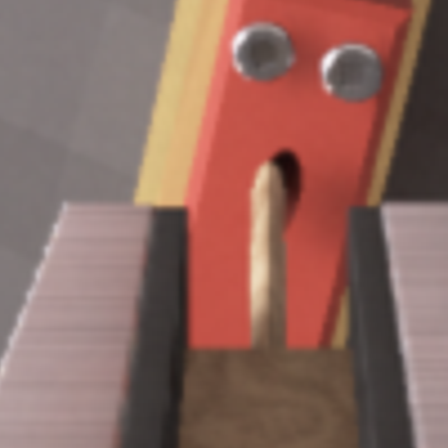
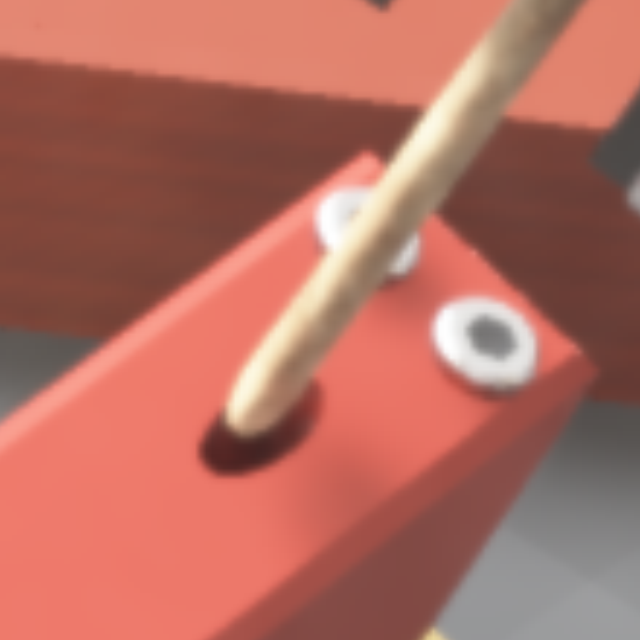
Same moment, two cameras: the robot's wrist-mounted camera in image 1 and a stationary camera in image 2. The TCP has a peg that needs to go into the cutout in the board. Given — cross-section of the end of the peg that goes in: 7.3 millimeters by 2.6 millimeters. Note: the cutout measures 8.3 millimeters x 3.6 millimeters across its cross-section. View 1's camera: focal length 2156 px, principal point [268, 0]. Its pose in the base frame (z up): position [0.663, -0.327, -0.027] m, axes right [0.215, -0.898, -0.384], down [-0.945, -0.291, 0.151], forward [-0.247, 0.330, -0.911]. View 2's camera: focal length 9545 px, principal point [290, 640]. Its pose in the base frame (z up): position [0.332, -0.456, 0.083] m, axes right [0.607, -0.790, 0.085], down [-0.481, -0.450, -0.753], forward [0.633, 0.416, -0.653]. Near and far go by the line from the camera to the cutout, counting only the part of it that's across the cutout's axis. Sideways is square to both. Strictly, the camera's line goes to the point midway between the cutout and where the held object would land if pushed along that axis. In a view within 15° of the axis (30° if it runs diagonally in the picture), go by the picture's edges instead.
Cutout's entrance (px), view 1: [278, 196]
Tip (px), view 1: [268, 204]
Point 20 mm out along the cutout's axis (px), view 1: [264, 286]
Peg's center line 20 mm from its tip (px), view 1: [268, 301]
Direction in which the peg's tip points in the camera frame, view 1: [0.00, -0.26, 0.97]
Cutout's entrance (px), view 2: [262, 425]
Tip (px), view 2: [270, 385]
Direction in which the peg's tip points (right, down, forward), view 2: [-0.39, 0.51, 0.77]
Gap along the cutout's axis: 2.4 mm
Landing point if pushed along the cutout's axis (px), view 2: [251, 416]
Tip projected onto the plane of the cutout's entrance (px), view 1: [270, 194]
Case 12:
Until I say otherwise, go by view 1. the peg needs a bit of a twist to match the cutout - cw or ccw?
cw
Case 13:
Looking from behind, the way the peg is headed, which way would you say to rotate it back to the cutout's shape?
Clockwise.
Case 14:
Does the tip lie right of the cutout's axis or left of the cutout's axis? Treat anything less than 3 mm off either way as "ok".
ok
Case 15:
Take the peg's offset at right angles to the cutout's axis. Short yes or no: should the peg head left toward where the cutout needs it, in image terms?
No
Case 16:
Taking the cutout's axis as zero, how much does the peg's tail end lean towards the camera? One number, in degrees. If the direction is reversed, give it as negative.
0
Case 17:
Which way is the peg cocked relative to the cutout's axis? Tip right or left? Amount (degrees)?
3° left
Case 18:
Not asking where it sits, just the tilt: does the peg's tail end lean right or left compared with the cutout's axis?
Right
